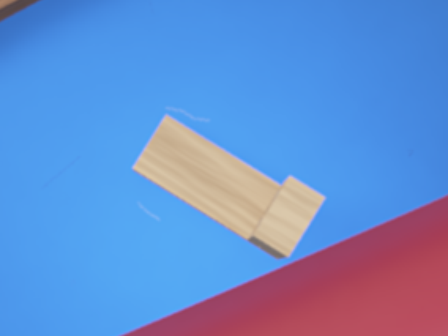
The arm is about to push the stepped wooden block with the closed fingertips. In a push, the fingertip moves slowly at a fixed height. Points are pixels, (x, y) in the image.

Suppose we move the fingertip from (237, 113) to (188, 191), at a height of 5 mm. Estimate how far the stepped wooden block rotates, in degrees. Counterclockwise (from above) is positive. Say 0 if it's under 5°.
39
